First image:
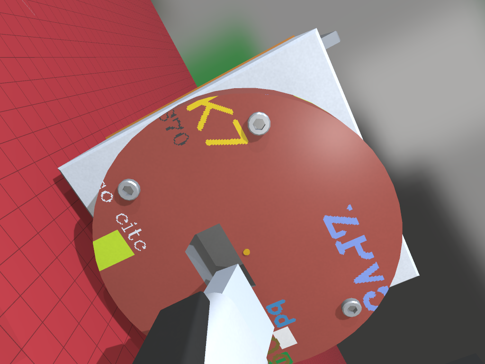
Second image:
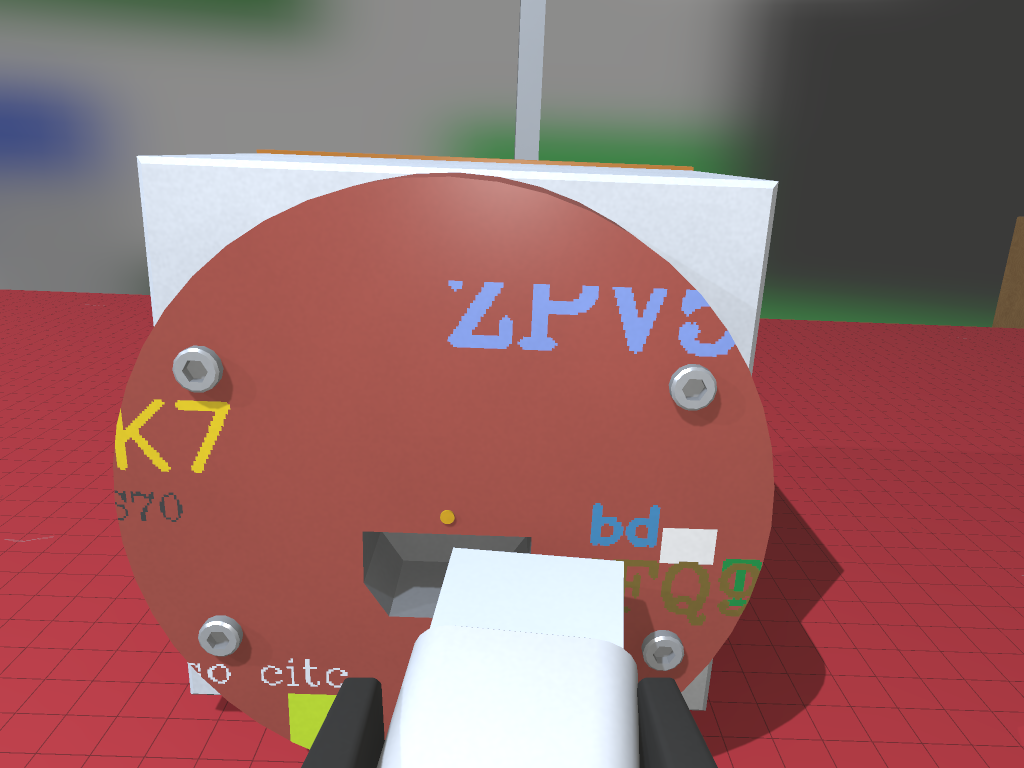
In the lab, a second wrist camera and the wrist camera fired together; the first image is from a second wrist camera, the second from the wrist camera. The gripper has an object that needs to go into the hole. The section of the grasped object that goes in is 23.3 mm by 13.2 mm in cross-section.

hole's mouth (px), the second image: [446, 577]
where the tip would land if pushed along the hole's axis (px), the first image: [238, 296]
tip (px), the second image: [537, 588]
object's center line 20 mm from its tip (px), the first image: [216, 349]
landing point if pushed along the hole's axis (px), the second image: [536, 578]
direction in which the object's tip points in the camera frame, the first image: [0.27, -0.30, 0.91]
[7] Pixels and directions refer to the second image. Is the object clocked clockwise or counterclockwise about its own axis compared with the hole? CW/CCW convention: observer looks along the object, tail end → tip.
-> counterclockwise
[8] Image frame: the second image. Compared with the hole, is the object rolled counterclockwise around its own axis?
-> yes
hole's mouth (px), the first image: [218, 264]
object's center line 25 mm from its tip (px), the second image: [514, 750]
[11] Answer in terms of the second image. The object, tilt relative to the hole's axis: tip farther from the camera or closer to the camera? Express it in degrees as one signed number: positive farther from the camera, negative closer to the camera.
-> -13
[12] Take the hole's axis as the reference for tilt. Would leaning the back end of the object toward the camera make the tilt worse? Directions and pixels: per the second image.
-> No
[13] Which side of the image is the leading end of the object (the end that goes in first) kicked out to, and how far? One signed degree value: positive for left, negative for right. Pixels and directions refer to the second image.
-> -7°
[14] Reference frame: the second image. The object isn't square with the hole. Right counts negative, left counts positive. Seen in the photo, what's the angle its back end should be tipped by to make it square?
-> -7°
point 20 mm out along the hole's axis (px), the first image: [212, 308]
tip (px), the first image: [238, 301]
